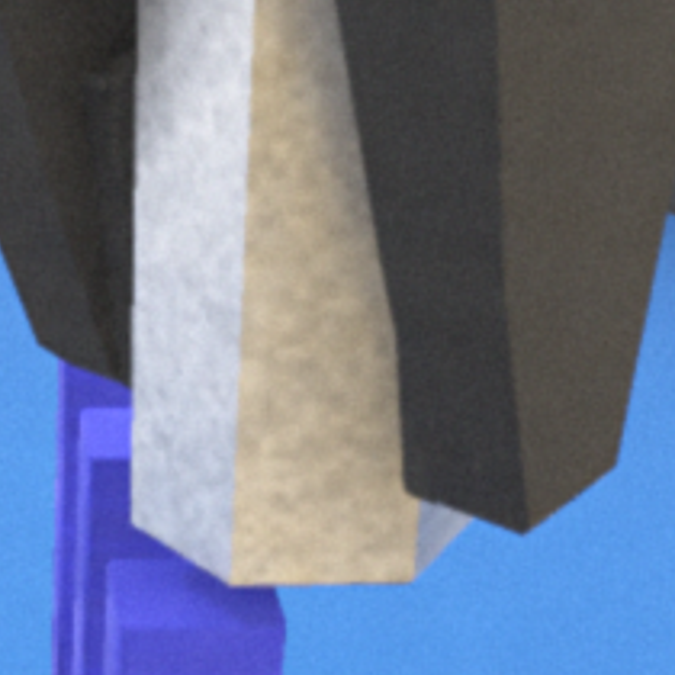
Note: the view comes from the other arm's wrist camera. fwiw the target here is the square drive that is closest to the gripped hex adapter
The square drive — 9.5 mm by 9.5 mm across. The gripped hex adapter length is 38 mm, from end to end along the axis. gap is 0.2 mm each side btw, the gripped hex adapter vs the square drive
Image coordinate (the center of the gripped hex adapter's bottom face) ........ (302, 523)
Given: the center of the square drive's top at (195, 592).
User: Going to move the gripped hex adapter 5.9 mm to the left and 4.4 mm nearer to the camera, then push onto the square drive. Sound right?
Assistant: No. Turn the gripped hex adapter 32° anticlockwise, as seen from its top. Then make that move, and push it straight on.

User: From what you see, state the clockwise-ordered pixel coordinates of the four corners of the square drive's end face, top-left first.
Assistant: (107, 559), (265, 558), (288, 627), (119, 628)

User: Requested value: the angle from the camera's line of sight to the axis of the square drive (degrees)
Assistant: 65°

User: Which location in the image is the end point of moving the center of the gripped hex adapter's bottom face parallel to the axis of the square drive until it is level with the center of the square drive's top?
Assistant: (298, 567)

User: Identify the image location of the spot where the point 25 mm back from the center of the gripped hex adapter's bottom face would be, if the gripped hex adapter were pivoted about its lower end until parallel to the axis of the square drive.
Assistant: (340, 85)
